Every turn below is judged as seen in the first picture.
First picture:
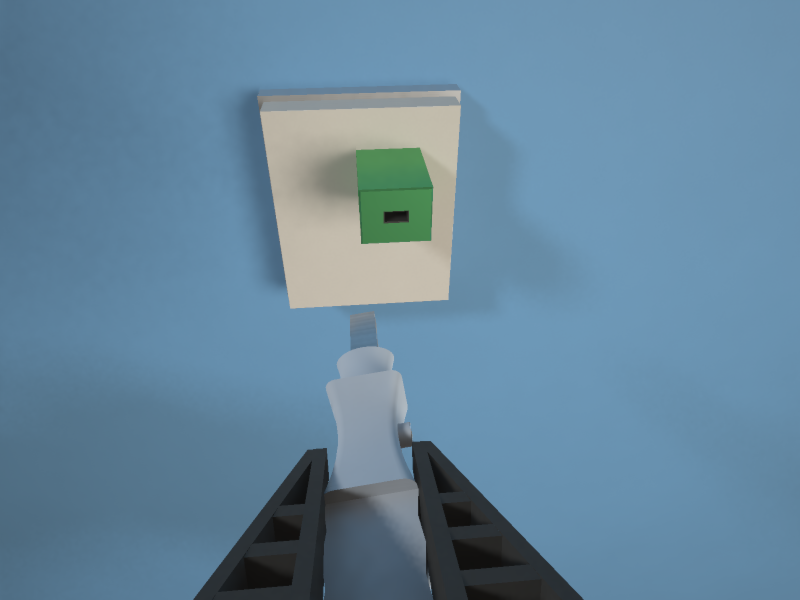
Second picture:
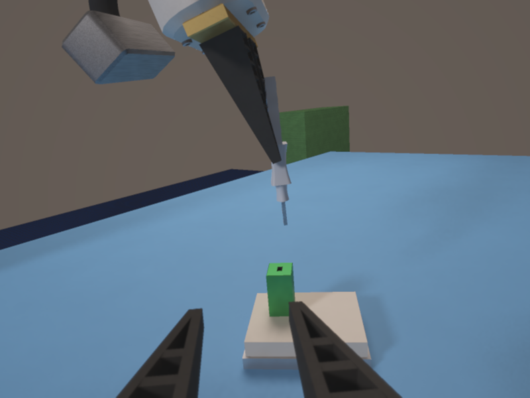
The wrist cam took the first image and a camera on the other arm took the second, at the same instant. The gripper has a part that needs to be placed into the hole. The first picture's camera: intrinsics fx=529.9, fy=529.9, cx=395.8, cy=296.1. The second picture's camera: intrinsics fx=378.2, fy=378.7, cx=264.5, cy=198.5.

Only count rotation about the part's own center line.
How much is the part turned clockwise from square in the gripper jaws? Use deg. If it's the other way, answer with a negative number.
-8
